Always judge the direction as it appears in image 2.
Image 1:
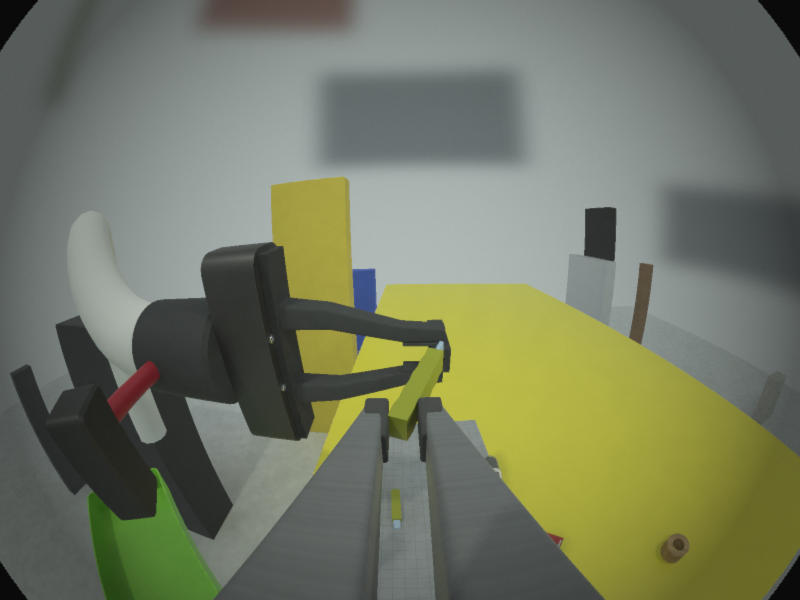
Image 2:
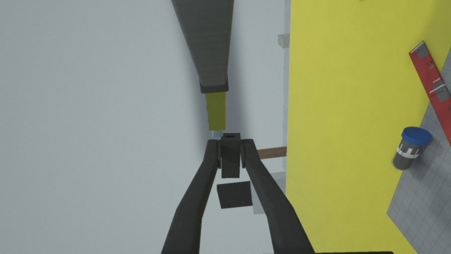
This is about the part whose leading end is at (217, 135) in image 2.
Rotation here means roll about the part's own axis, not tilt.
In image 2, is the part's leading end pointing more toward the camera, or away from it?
away
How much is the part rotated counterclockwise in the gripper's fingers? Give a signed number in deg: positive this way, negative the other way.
0.0
